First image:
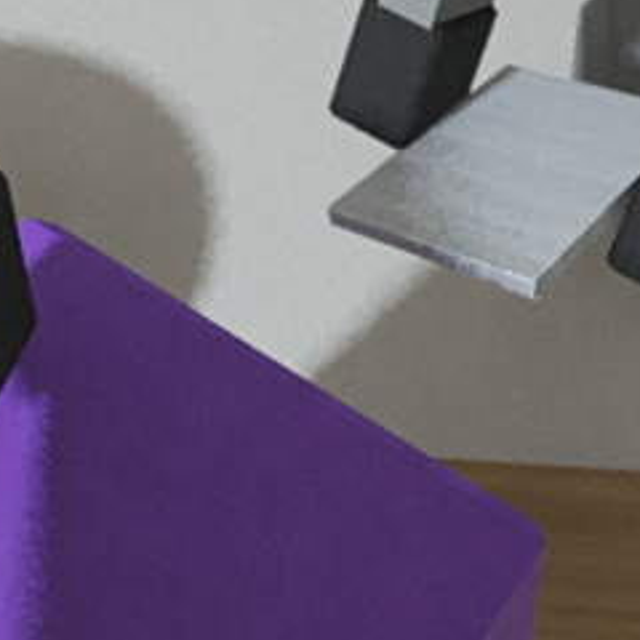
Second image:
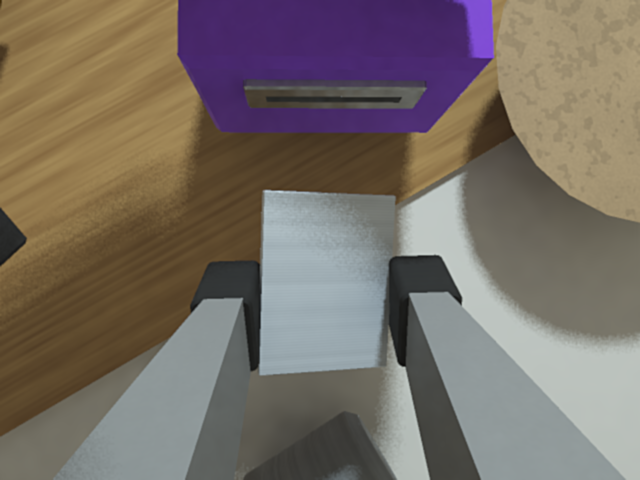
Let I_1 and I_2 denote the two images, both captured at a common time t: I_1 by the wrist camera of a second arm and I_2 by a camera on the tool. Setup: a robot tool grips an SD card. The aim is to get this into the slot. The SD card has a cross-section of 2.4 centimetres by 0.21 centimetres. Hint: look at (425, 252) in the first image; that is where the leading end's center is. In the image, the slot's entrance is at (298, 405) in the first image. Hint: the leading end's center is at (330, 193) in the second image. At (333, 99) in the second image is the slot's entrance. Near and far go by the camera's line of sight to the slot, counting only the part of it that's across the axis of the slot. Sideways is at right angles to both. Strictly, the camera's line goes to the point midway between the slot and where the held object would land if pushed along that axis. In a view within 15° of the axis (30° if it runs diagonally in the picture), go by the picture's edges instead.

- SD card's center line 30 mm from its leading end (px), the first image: (590, 103)
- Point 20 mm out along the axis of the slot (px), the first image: (430, 250)
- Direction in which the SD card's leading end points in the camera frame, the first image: [-0.57, 0.46, -0.68]
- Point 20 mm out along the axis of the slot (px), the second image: (335, 207)
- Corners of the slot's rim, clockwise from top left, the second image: (265, 96), (402, 97), (399, 102), (266, 102)
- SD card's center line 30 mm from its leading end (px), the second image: (324, 358)
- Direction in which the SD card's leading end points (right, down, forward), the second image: [0.04, -0.99, -0.09]
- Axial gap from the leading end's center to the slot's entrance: 18 mm
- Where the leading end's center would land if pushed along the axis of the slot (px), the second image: (329, 94)
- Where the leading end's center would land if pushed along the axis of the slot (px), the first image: (304, 394)

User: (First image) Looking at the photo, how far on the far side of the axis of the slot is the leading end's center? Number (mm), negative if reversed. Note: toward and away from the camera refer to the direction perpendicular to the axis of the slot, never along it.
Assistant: -3

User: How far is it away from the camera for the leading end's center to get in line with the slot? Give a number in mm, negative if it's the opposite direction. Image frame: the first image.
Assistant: 3

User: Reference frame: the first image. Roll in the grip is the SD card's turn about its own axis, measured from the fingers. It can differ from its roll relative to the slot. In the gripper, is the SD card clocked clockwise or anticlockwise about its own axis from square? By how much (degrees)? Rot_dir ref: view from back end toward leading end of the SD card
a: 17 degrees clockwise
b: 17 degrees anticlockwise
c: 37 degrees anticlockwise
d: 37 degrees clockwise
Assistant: a

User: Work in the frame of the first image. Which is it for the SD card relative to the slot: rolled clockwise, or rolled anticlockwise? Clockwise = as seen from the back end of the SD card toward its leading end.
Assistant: Clockwise

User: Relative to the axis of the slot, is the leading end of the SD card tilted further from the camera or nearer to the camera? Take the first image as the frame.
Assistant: Nearer

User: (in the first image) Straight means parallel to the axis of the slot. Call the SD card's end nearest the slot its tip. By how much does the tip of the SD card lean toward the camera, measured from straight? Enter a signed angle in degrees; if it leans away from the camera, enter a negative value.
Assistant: 8°

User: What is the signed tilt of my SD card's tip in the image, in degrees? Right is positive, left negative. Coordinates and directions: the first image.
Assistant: -6°

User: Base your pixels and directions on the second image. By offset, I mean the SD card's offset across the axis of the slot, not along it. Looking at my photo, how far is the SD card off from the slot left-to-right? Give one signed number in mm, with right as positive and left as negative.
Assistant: -1 mm
